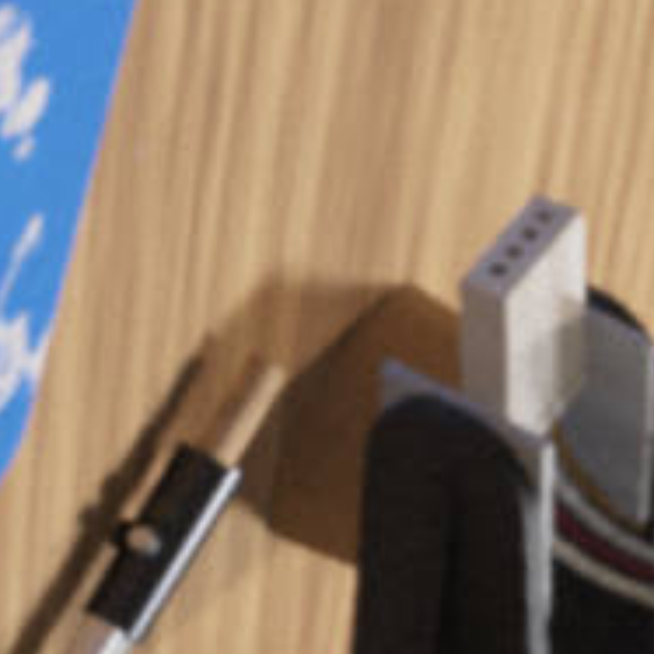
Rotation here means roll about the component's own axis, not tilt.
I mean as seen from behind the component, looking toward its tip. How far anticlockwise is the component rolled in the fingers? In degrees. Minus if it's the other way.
-5.9
